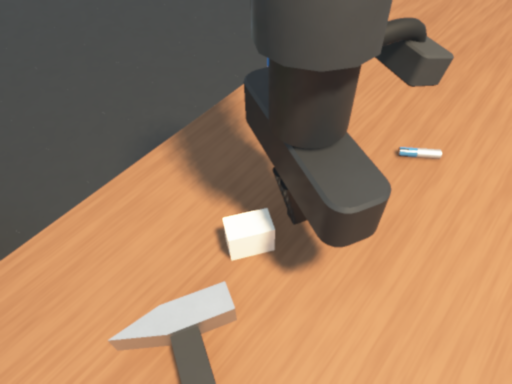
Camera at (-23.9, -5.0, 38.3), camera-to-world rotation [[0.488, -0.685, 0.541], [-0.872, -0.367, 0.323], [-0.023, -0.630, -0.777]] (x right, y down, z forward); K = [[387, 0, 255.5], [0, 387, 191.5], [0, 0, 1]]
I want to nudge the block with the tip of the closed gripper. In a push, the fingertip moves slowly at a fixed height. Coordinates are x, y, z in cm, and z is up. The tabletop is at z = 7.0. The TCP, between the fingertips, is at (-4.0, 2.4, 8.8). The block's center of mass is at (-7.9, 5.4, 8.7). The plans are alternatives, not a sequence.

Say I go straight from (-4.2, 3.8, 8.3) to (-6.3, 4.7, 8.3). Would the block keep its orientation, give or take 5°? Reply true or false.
true

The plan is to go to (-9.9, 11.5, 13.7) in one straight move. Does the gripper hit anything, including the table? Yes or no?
Yes

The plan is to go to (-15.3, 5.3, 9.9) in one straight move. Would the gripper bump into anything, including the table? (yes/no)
yes
